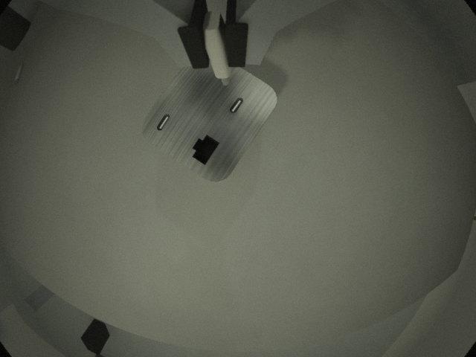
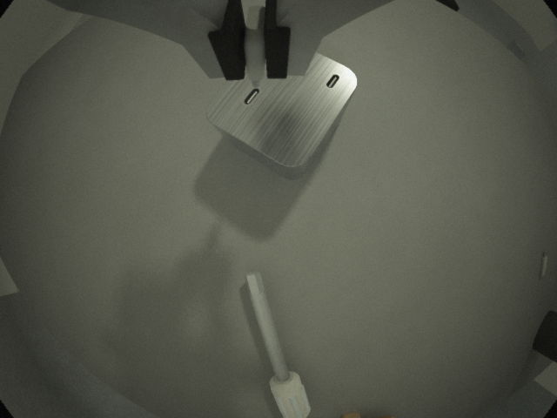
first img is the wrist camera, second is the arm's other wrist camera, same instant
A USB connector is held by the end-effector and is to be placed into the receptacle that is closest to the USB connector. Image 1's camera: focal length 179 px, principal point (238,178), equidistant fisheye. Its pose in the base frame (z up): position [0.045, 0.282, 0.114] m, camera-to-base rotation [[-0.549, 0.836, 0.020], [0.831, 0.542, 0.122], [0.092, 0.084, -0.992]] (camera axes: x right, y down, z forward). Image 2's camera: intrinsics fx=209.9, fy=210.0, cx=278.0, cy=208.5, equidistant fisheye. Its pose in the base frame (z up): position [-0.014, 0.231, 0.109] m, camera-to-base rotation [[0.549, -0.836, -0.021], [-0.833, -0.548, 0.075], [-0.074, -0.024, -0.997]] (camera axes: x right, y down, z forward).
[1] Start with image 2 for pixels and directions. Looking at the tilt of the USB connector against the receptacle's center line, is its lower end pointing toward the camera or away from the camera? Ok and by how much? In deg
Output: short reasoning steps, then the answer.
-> If it were straight, the USB connector would be seen about 39° from end-on
It's seen about 31° from end-on
Its upper end leans 39 - 31 = 8° toward the camera, so its lower end points away from the camera
=> 8 degrees away

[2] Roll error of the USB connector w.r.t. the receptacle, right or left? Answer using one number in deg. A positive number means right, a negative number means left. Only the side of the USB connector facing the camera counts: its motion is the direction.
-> 33

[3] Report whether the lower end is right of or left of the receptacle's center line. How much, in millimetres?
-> 3.9 mm right

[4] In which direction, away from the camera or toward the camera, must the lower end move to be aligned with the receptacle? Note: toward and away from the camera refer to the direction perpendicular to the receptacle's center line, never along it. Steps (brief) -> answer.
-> Image 2: lower end at (256,77), receptacle at (251,96)
Image 1: lower end at (226,76), receptacle at (236,105)
Let g be the gap along the axis, d the offset away from image 2's camera, and s the offset to the right in image 2
s ≈ 3.9 mm
In image 2 it looks 5.6 mm out along the axis: 0.56 g + 0.83 d - 0.03 s = 5.6
In image 1 it looks 9.9 mm out along the axis: 0.33 g - 0.81 d - 0.48 s = 9.9
Solving: g = 19.8 mm, d = -6.5 mm
=> away
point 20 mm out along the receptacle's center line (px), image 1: (241,88)
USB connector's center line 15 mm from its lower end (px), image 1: (220,51)
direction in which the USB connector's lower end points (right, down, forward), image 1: [0.07, 0.02, 1.00]
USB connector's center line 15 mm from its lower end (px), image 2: (256,50)
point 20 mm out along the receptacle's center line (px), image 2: (241,67)
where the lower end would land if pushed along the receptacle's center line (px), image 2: (264,105)
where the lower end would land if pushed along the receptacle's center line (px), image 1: (224,95)

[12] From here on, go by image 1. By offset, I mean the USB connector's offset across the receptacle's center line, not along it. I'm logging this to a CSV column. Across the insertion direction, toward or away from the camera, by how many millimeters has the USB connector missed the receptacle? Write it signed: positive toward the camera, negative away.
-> -4.3

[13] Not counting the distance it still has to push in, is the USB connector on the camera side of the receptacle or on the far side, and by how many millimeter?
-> On the far side, 4.3 mm.
